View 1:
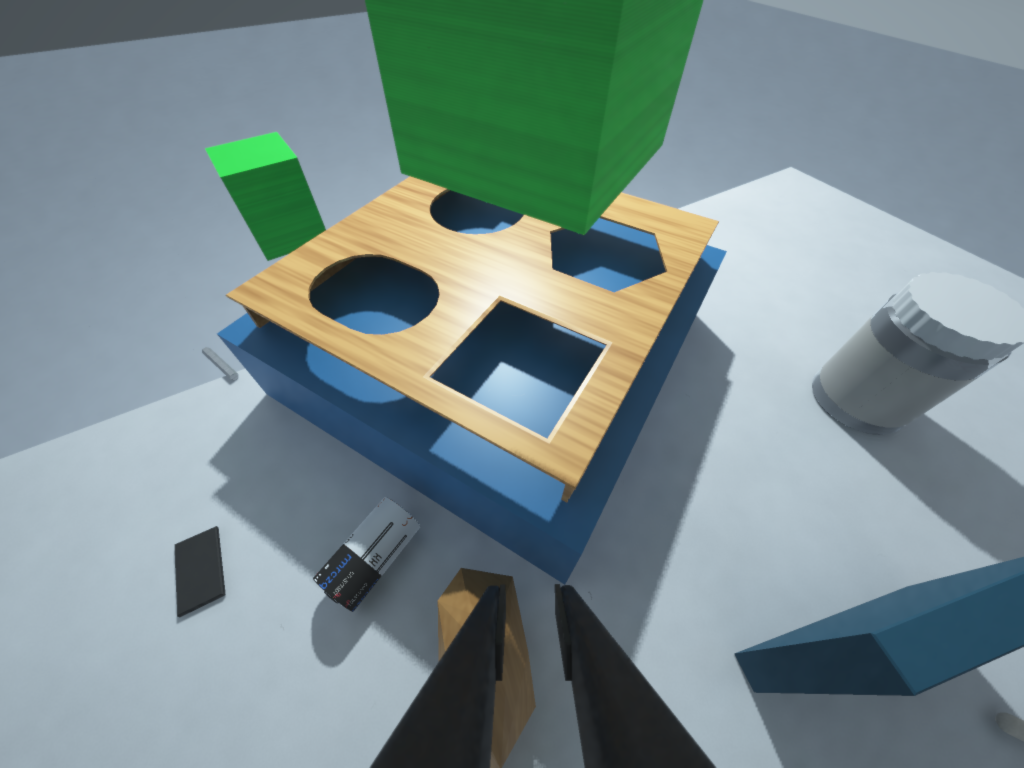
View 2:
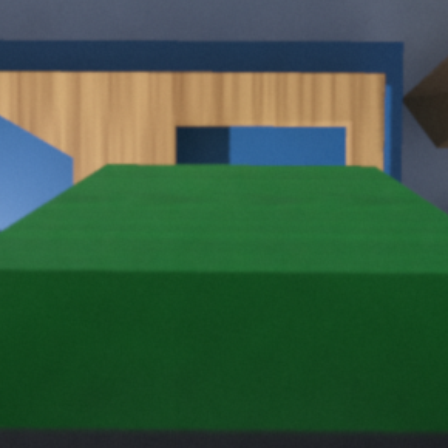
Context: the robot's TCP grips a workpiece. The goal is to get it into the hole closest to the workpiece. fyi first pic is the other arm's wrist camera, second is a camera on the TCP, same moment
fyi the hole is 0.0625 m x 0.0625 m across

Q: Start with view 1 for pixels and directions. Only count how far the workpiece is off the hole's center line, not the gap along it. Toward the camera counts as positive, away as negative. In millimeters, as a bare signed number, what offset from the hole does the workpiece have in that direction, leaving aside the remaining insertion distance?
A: -6.4

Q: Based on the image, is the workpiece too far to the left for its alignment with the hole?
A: No

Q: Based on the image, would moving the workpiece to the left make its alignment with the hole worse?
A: No

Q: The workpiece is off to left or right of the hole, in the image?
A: Right
